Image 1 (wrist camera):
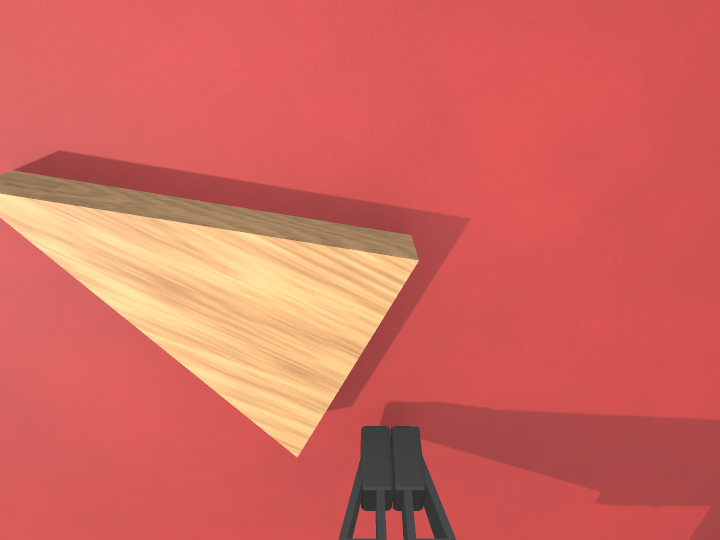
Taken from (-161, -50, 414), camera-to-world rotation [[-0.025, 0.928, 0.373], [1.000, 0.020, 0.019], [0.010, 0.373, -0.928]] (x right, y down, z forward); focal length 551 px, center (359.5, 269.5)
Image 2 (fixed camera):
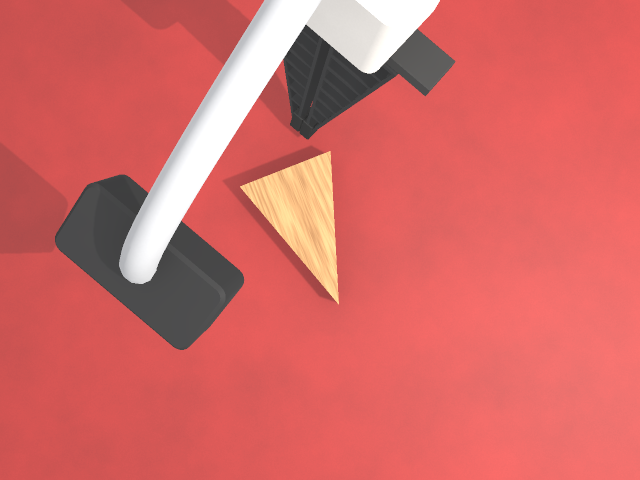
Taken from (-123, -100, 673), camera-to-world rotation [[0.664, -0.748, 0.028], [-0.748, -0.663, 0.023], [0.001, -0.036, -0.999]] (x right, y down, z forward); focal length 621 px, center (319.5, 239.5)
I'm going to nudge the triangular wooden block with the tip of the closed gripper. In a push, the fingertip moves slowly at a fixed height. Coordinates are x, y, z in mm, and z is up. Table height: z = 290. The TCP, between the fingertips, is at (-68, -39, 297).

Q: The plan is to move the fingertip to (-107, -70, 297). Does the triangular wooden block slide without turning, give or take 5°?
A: Yes

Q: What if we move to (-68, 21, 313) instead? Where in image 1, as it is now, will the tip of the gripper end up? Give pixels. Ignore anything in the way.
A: (649, 487)

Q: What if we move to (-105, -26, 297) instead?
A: (450, 309)

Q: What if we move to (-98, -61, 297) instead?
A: (302, 331)

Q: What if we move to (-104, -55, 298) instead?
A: (326, 315)
